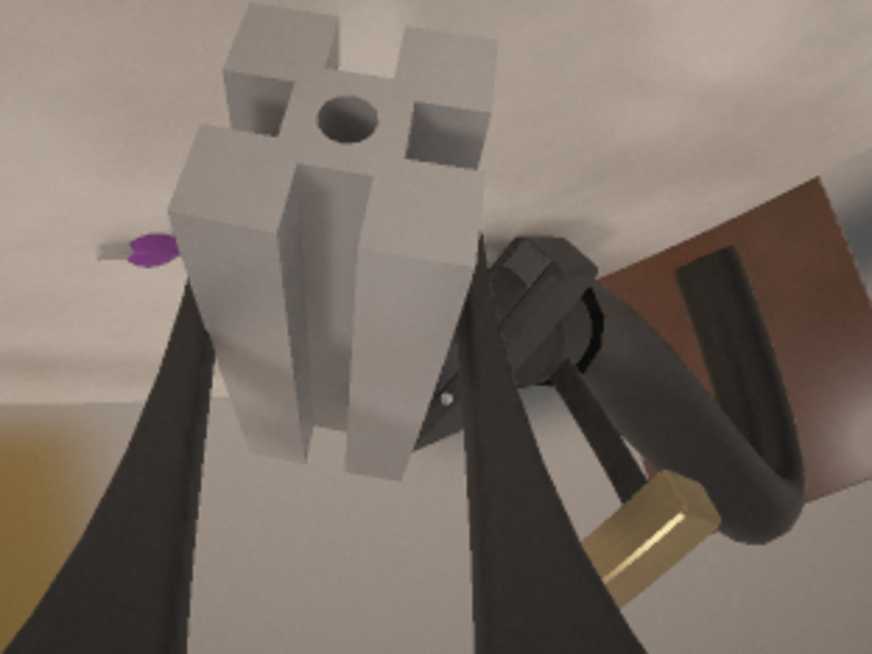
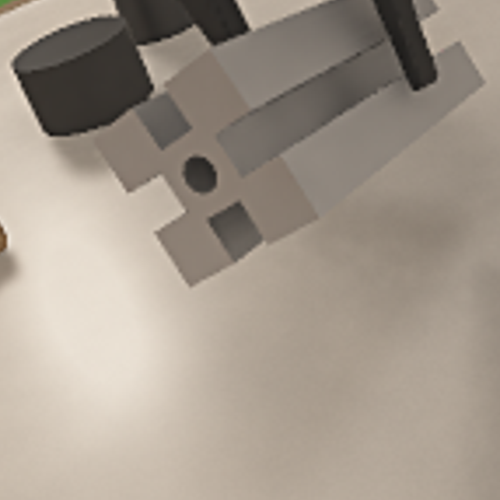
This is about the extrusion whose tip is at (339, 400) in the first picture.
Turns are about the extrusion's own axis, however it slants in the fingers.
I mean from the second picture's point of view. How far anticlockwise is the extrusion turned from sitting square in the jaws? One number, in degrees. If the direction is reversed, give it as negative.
10
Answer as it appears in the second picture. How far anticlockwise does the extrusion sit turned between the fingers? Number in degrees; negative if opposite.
10
